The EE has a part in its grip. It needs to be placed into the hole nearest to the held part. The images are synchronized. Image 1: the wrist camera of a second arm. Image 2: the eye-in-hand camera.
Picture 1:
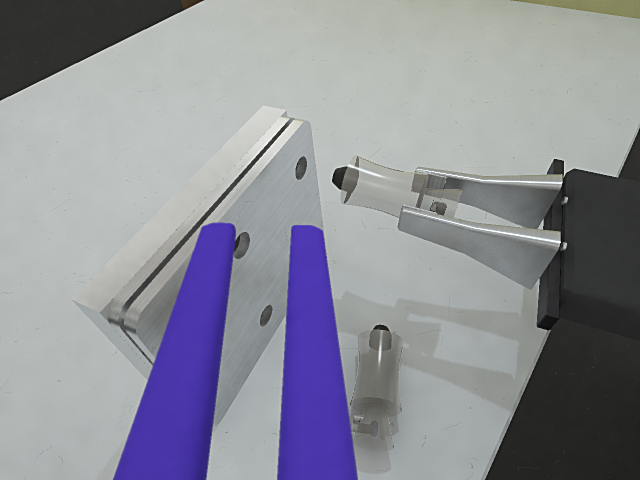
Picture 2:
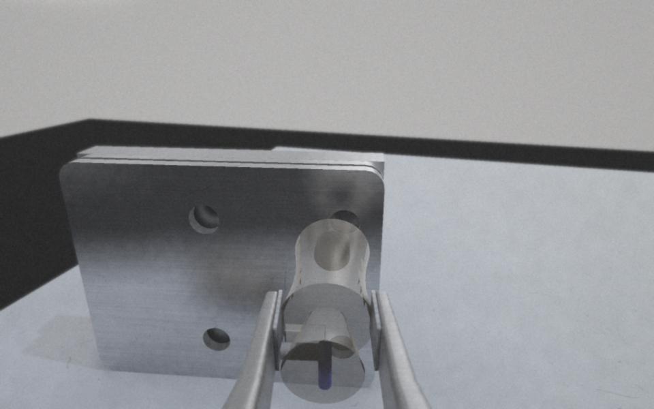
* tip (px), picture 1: x=335, y=175
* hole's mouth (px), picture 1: x=301, y=168
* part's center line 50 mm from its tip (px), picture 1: x=414, y=198
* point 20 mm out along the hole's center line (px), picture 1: x=329, y=175
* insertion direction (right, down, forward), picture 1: [-0.89, -0.28, 0.35]
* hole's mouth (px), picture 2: x=344, y=225
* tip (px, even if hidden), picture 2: x=333, y=240
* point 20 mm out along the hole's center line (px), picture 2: x=341, y=242
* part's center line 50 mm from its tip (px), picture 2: x=327, y=316
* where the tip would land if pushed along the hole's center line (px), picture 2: x=337, y=217
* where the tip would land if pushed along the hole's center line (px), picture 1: x=297, y=166
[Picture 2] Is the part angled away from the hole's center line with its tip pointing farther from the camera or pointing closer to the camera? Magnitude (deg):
closer, 4°
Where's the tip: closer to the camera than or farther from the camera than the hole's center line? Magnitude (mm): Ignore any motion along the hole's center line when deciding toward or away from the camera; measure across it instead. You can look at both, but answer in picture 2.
closer, 3.6 mm
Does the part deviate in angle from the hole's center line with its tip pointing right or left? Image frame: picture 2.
left
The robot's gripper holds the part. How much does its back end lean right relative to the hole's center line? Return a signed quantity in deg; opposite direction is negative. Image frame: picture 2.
3
